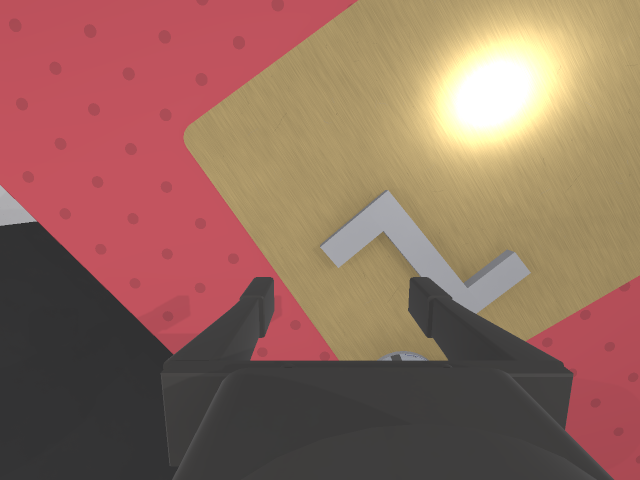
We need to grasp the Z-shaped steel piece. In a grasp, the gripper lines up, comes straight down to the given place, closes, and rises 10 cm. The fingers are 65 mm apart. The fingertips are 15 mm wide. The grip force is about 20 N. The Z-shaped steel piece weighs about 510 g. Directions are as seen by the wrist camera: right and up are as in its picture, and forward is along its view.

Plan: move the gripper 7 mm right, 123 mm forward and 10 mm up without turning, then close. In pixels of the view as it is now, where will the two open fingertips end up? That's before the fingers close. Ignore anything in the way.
(303, 258) and (377, 258)

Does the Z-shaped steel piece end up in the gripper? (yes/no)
no

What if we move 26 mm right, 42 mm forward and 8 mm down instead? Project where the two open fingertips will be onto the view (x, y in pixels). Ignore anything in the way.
(327, 296) and (432, 296)

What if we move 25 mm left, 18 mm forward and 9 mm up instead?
(233, 272) and (353, 272)

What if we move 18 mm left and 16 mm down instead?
(238, 327) and (372, 327)

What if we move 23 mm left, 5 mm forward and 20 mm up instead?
(229, 252) and (359, 252)

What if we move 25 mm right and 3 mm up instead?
(326, 288) and (461, 288)

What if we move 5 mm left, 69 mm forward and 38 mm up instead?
(281, 223) and (374, 223)

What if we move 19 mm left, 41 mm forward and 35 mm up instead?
(253, 225) and (359, 225)

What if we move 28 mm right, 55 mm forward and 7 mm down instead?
(328, 290) and (426, 290)
